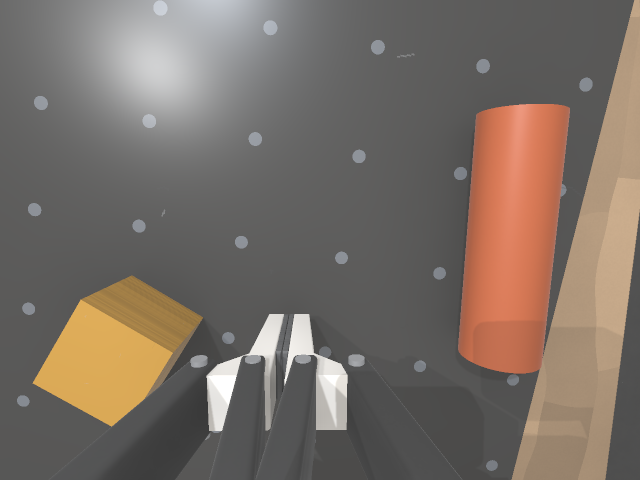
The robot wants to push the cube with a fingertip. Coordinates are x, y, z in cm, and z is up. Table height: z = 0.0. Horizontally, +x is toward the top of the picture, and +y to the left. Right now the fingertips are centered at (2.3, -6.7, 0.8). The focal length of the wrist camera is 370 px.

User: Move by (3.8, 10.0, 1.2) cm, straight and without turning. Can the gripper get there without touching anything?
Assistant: No.

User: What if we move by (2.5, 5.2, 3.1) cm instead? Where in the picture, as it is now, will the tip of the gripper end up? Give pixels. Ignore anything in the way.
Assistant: (119, 295)

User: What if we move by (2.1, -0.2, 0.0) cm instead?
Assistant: (292, 283)

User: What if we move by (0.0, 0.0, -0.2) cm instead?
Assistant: (289, 331)

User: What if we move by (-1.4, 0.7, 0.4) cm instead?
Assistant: (270, 370)

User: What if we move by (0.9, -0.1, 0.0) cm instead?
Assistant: (290, 312)
